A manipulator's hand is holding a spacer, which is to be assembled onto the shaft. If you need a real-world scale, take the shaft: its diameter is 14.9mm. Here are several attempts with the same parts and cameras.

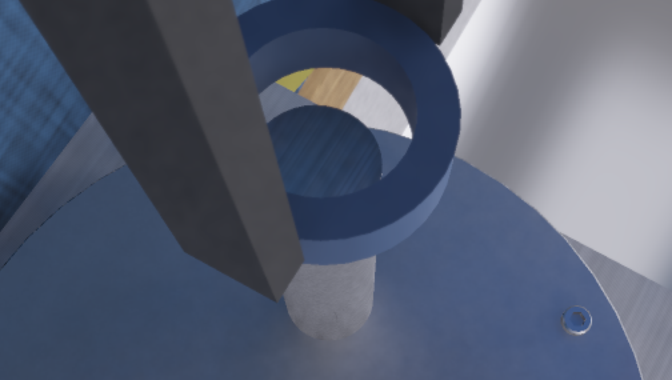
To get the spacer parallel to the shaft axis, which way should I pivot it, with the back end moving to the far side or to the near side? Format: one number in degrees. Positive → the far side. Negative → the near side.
0
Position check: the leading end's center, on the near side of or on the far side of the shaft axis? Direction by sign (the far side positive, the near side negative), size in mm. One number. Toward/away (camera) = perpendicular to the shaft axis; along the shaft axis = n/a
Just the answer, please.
1.7

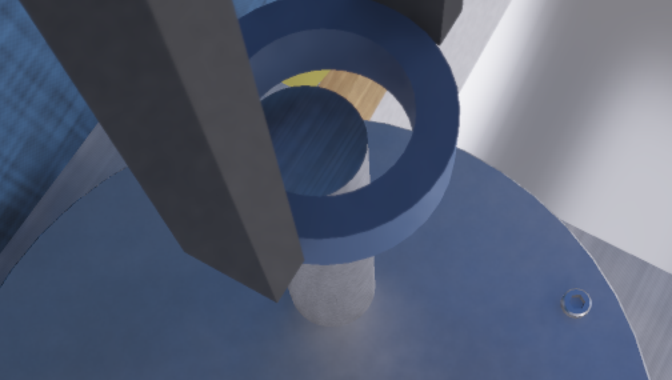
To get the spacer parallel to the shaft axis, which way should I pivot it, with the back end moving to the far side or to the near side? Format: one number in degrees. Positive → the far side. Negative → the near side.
0
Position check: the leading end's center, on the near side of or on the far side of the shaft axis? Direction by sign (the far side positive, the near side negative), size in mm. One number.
-3.0

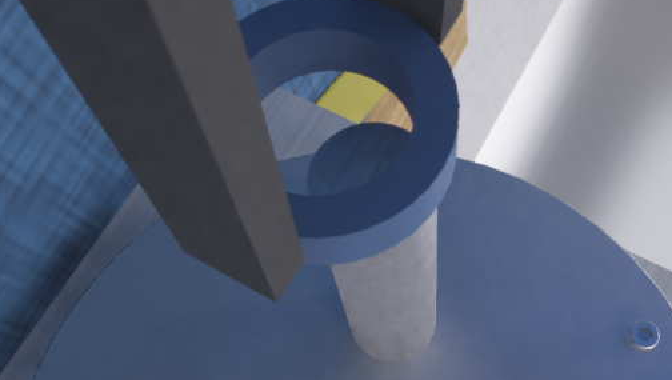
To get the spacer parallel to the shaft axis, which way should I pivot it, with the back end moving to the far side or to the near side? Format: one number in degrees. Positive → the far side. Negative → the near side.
1
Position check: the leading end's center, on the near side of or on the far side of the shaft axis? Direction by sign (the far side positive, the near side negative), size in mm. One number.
3.0

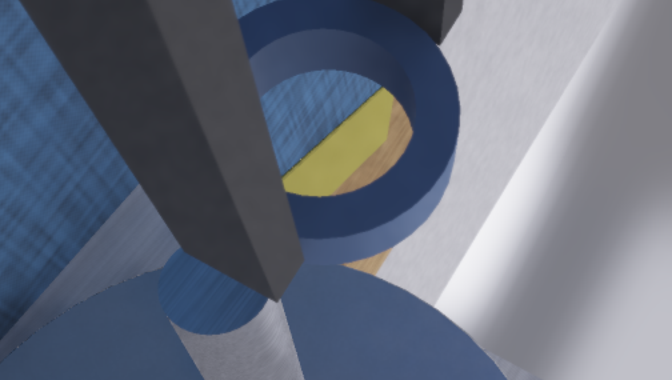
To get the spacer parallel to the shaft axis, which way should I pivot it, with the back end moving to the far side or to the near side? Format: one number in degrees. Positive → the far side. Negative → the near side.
9
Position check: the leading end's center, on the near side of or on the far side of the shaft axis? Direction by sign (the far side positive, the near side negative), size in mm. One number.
1.1

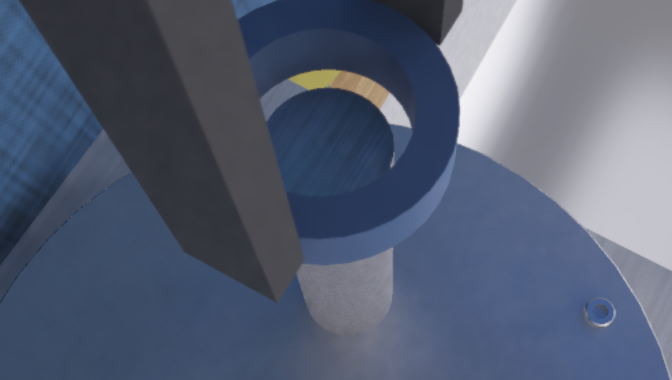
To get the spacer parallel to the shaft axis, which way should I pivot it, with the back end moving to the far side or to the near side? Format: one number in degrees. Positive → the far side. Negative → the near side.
0
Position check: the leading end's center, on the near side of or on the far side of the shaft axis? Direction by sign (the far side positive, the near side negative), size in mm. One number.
0.0

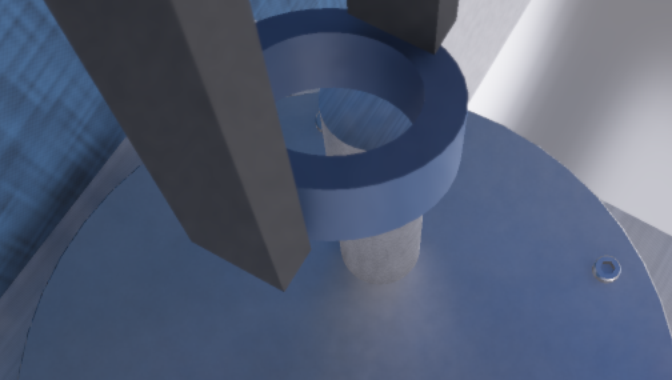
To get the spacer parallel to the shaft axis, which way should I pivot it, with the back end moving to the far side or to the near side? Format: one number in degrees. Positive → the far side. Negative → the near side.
-18
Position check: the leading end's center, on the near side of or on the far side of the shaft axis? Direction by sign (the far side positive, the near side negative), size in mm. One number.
-12.6

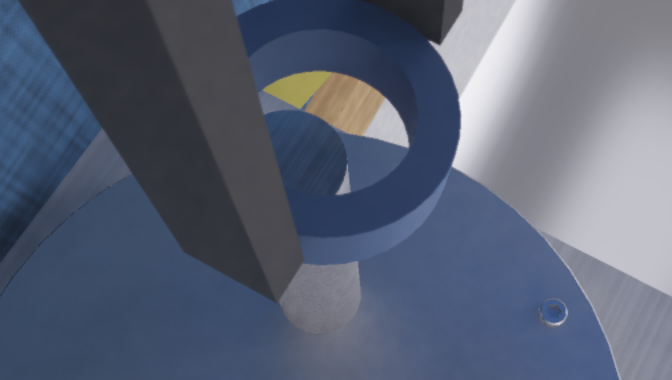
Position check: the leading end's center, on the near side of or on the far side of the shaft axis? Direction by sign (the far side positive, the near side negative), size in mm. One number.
-4.3

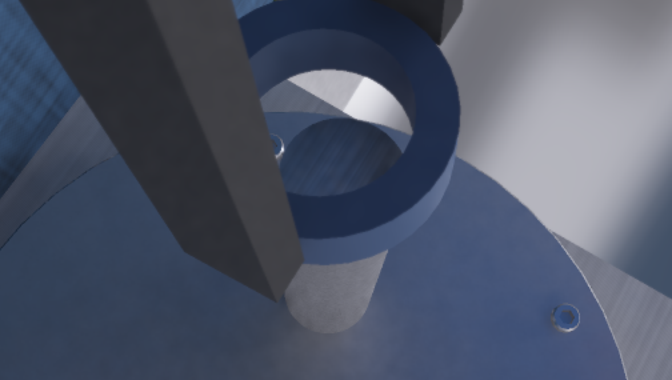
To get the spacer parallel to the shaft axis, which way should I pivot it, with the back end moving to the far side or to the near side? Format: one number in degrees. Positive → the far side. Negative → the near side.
-3
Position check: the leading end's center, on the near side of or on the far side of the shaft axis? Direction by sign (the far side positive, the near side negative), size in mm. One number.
2.2
